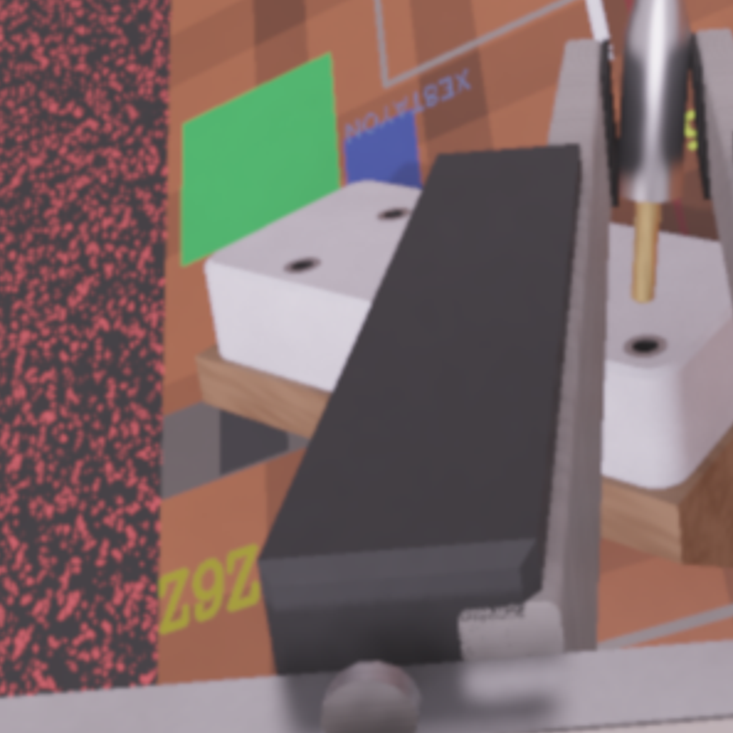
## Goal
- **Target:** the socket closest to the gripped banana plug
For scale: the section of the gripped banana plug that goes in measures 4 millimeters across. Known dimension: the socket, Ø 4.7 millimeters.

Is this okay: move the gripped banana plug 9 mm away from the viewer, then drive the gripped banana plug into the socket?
Not yet. Tilt the gripped banana plug's tail end 8° to the left and 6° toward the viewer, pivoting on its tip. Then make that move, and guide it straight in.
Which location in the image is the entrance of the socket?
[645, 346]
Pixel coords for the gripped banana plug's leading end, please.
[642, 300]
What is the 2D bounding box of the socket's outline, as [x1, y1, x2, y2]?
[631, 339, 658, 353]
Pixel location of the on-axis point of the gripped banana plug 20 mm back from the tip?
[649, 180]
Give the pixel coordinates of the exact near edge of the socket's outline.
[645, 353]
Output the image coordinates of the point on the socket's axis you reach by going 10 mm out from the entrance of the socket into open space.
[640, 292]
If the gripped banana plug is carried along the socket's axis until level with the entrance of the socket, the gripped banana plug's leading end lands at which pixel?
[648, 373]
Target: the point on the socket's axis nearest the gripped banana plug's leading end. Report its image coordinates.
[639, 275]
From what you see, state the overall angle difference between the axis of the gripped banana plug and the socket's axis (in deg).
10°
